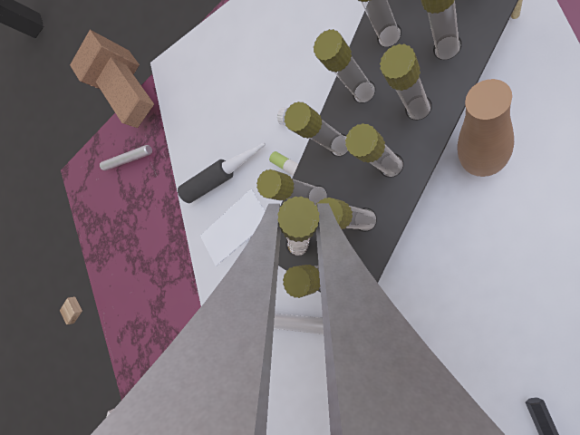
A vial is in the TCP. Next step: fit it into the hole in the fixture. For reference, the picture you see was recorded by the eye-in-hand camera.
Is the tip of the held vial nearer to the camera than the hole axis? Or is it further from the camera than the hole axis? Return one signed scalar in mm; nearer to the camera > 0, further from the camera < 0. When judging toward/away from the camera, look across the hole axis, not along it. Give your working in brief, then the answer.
Tip at [298, 246], hole at [295, 244]
Gap along the axis ≈ 3.9 mm
Pushed straight in, it lands at [301, 246]
Its miss has a component of 6.1 px nearer to the camera
Scale that way ≈ 1.33 px/mm
Offset = 6.1 / 1.33 = 4.6 mm
Final answer: 4.6

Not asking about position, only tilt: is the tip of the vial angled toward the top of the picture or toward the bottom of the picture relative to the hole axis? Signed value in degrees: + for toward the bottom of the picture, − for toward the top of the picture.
6

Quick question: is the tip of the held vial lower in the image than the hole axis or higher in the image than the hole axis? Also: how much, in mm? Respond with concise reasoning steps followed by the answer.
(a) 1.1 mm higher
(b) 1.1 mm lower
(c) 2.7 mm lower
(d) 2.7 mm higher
Tip at [298, 246], hole at [295, 244]
Gap along the axis ≈ 3.9 mm
Pushed straight in, it lands at [301, 246]
Its miss has a component of 1.6 px toward the bottom of the picture
Scale that way ≈ 1.51 px/mm
Offset = 1.6 / 1.51 = 1.1 mm
Final answer: b

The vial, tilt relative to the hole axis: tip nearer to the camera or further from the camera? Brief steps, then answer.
Tip at [298, 246]
50 mm back along its center line: [298, 236]
If it were straight, that would be at [254, 248]
The difference has a component of 38.3 px nearer to the camera
At about 1.66 px/mm, that's 38.3 / 1.66 = 23.1 mm
Its tail end leans asin(23.1 / 50) = 28° that way, so its tip points further from the camera
Final answer: further
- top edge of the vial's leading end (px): [298, 238]
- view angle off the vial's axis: 6°
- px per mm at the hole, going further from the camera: 1.3
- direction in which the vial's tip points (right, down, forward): [0.01, 0.19, 0.98]
